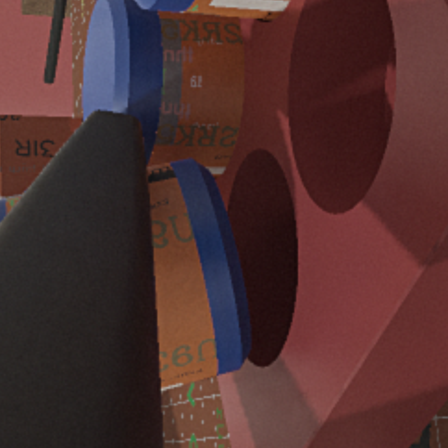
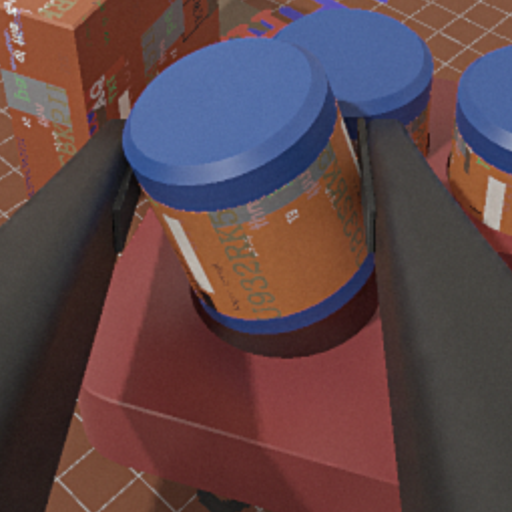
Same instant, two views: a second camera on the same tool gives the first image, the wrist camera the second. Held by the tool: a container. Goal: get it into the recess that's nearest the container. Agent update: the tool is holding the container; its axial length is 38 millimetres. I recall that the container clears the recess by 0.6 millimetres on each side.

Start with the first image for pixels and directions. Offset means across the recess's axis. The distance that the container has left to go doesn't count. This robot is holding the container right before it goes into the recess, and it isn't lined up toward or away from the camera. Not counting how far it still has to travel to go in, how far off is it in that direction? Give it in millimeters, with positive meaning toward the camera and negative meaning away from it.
+1.7 mm
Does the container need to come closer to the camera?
No.
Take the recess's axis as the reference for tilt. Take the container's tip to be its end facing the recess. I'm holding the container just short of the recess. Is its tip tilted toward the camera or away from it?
Toward the camera.
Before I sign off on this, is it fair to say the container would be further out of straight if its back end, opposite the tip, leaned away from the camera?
Yes
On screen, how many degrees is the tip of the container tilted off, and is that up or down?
12°, up
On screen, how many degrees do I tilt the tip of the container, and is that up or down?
12°, down
